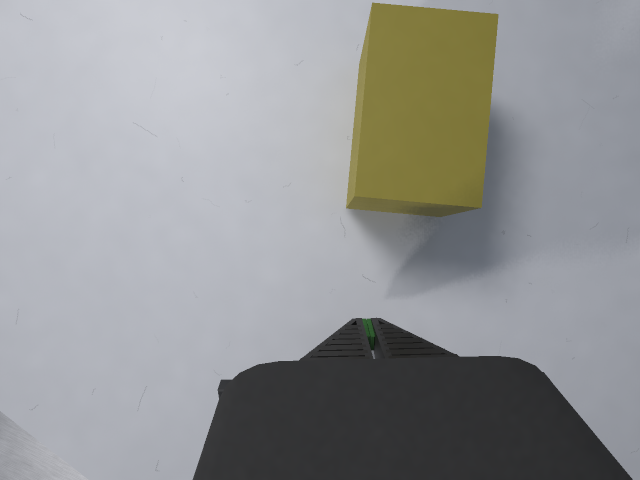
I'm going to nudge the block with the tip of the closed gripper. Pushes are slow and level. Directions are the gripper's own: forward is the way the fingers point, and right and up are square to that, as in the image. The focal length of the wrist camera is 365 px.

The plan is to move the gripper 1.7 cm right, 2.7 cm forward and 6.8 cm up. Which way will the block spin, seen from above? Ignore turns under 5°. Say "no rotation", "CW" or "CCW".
no rotation
